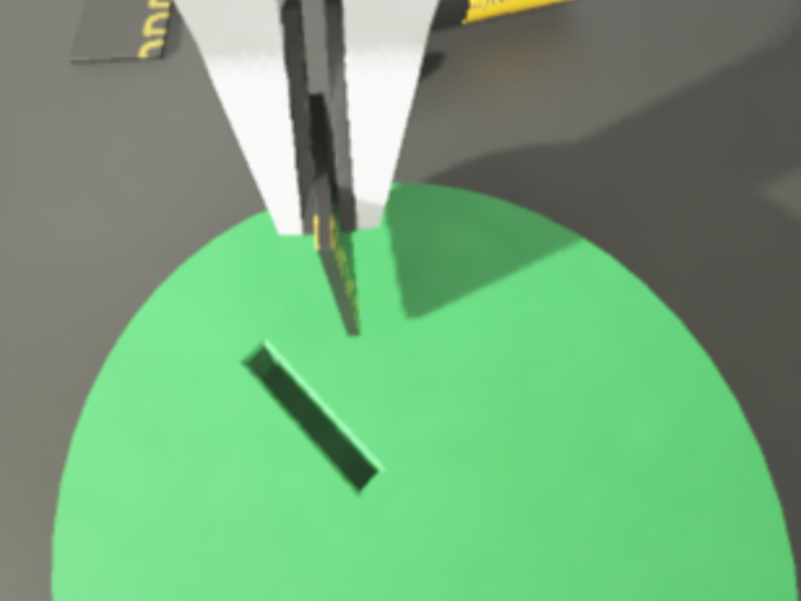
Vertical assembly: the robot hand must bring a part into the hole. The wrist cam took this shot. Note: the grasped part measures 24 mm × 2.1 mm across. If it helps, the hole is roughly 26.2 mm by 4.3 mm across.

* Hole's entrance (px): [309, 413]
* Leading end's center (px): [348, 266]
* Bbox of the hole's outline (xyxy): [244, 343, 380, 492]
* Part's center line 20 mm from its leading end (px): [332, 209]
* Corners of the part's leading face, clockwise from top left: [337, 203], [349, 202], [361, 336], [347, 337]
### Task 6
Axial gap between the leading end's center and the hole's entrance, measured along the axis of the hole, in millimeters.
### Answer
Can't tell exactly from nearly end-on: roughly 0 to 9 mm. A side view would settle it.
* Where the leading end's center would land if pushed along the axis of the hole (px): [350, 275]
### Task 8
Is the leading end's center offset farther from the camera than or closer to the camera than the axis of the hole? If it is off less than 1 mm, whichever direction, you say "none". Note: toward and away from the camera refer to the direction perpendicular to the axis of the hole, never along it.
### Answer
Farther
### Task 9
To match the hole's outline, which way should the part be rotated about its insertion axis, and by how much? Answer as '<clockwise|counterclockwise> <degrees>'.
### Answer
counterclockwise 41
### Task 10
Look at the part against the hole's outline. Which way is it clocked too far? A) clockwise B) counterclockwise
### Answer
A
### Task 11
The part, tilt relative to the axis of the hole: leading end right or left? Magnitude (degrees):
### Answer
2° right
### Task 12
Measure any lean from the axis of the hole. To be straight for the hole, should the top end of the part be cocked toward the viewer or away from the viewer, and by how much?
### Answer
Toward the viewer, 2°
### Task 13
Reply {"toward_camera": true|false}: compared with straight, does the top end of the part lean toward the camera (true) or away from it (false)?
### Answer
{"toward_camera": false}
